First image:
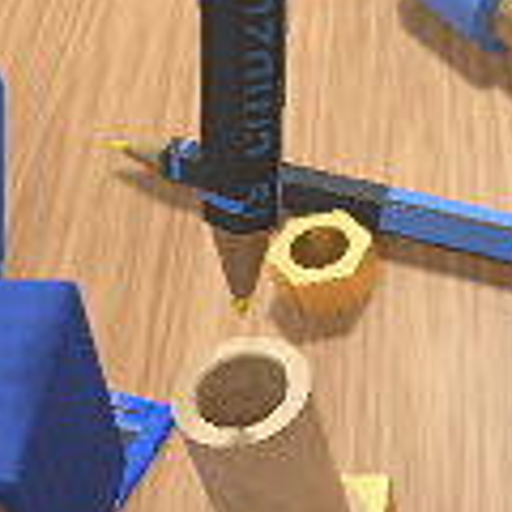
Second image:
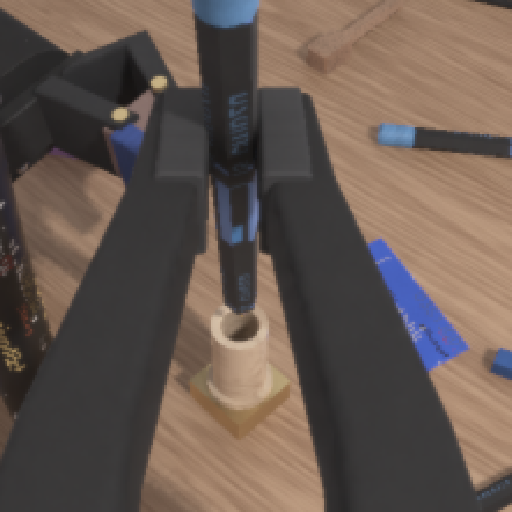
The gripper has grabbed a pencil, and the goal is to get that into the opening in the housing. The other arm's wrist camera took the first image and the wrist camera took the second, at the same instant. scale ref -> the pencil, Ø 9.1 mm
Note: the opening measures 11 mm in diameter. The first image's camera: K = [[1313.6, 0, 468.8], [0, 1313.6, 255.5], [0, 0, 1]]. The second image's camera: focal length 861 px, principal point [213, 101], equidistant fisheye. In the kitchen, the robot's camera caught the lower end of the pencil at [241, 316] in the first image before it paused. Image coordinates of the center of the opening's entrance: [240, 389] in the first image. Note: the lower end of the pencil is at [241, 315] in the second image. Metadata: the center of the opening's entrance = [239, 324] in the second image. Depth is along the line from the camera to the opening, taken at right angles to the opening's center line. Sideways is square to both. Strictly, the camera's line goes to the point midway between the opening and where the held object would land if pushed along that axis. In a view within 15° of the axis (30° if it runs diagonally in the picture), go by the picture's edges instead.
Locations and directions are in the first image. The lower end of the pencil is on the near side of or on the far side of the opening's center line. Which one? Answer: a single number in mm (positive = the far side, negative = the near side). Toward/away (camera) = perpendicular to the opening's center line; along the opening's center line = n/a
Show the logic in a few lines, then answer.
The first image: lower end at [241, 316], opening at [240, 389]
The second image: lower end at [241, 315], opening at [239, 324]
Let g be the gap along the axis, d the offset away from the first image's camera, and s the offset to the right in the first image
s ≈ 2.9 mm
In the first image it looks 7.8 mm out along the axis: 0.67 g + 0.74 d - 0.01 s = 7.8
In the second image it looks 0.6 mm across the axis (right is positive): 0.94 d - 0.35 s = 0.6
Solving: g = 9.8 mm, d = 1.7 mm
Answer: 1.7
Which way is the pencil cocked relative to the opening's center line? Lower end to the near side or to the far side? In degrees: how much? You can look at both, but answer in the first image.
Near side, 5°
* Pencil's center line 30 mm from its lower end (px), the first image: [243, 81]
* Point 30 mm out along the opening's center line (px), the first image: [172, 203]
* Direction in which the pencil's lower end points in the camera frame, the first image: [-0.11, 0.81, 0.58]
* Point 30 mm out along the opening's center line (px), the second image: [239, 261]
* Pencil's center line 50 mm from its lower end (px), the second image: [238, 246]
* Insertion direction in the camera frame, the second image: [0.03, 0.74, 0.67]
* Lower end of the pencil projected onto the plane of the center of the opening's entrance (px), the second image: [241, 334]
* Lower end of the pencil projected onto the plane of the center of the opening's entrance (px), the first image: [260, 371]
